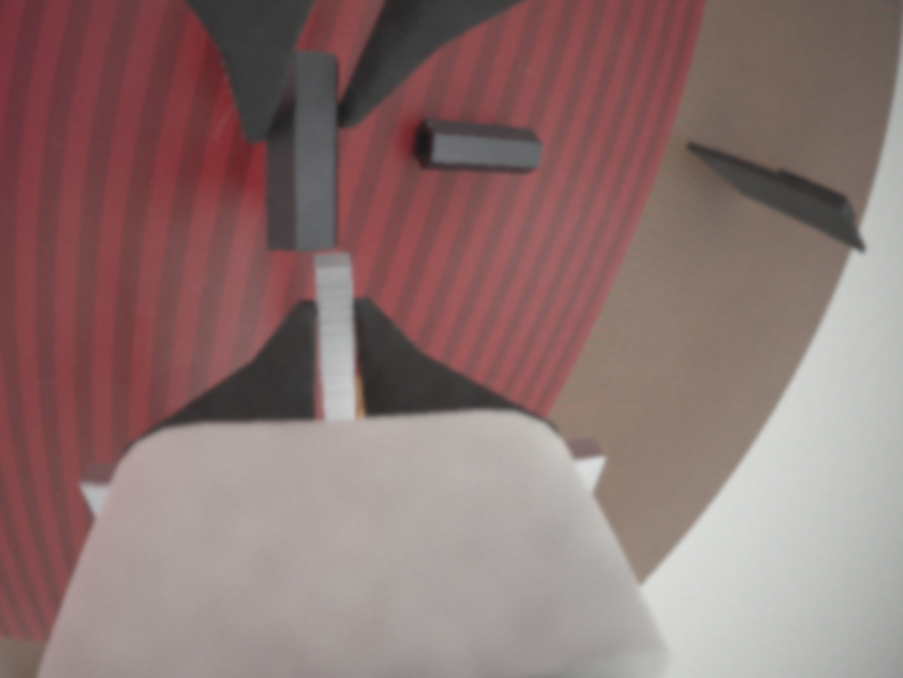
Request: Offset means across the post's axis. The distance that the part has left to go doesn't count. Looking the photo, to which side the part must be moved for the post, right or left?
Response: Right
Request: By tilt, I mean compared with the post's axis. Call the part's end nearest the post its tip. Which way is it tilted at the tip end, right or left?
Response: left
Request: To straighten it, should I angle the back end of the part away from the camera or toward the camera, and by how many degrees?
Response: Toward the camera, 15.9 degrees
